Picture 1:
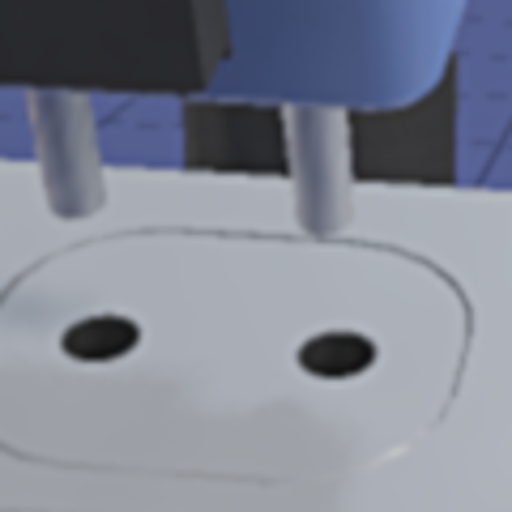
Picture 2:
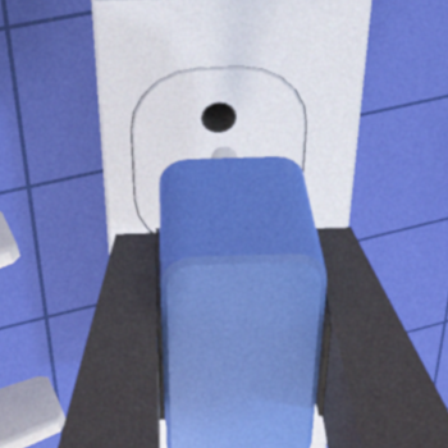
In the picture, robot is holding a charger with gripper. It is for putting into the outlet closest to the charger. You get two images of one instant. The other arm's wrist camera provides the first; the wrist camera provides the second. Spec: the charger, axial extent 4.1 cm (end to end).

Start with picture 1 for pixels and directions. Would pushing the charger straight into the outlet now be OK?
Yes. It's lined up and straight, so guide it straight in.
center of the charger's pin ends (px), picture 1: (201, 215)
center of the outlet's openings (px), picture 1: (218, 346)
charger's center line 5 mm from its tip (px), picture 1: (193, 159)
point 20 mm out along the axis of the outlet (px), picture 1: (187, 128)
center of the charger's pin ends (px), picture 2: (223, 202)
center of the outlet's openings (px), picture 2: (218, 163)
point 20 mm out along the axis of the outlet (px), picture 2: (226, 228)
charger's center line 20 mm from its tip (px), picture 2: (231, 275)
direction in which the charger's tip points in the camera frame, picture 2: [0.00, -0.60, 0.80]
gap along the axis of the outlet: 12.3 mm
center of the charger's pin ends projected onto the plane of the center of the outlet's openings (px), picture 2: (218, 163)
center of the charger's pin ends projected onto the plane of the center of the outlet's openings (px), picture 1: (219, 346)

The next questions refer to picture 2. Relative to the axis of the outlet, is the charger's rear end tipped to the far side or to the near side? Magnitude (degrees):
0 deg
